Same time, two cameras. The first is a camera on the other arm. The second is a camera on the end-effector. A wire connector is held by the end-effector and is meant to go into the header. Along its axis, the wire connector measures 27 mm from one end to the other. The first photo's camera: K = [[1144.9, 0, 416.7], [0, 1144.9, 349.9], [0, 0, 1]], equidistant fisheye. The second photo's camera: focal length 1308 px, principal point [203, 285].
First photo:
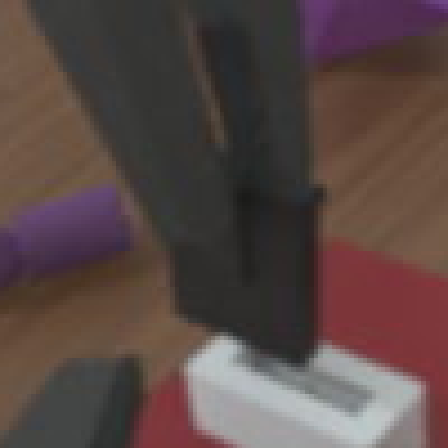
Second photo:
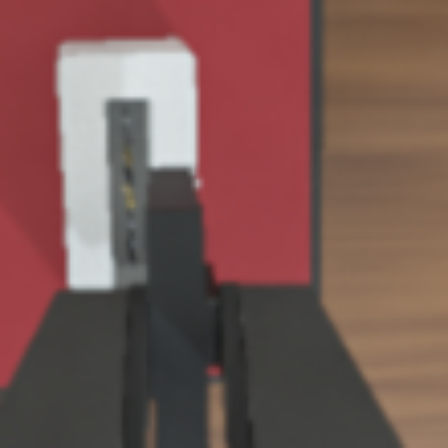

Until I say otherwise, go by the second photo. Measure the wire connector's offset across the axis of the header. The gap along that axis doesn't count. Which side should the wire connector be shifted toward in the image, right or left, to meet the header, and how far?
Left, 2.8 mm
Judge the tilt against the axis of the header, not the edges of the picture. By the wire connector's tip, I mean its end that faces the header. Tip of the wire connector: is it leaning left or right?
Right.
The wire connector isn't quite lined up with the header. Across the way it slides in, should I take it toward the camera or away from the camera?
toward
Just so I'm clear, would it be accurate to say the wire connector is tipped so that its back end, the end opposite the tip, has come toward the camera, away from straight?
Yes
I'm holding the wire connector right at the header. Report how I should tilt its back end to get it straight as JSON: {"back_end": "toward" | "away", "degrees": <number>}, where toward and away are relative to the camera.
{"back_end": "away", "degrees": 3}
